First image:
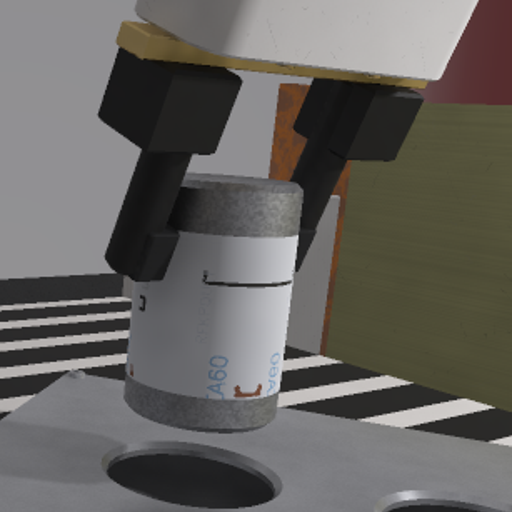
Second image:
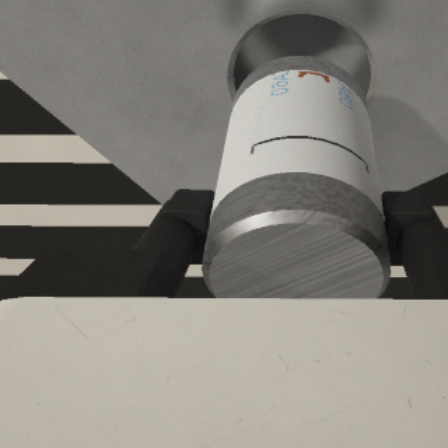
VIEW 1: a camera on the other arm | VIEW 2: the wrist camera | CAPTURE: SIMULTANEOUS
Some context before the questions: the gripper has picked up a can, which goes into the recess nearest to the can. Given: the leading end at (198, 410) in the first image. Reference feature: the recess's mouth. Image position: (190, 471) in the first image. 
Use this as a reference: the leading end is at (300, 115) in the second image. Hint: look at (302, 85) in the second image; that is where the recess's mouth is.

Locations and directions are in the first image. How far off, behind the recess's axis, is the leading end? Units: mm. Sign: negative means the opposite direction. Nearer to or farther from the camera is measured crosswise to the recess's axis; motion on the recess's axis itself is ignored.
+0.2
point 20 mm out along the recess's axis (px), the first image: (196, 410)
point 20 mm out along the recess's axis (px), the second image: (301, 115)
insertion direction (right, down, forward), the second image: [0.00, -0.72, 0.70]
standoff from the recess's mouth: 19.9 mm
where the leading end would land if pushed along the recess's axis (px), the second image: (301, 84)
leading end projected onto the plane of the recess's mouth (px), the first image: (191, 471)
